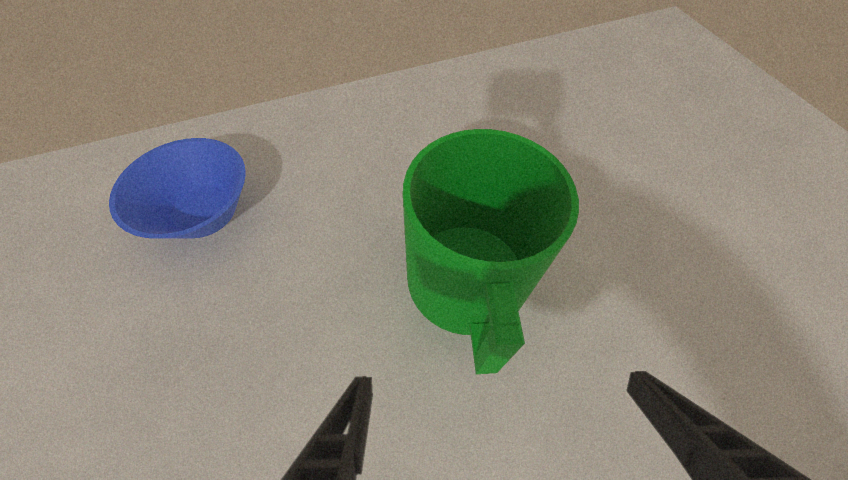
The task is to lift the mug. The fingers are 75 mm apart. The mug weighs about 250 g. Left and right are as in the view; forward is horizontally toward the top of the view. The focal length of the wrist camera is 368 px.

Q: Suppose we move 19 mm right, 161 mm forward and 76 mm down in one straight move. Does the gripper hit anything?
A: Yes.

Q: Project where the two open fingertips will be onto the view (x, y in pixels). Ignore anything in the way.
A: [428, 156] and [535, 156]
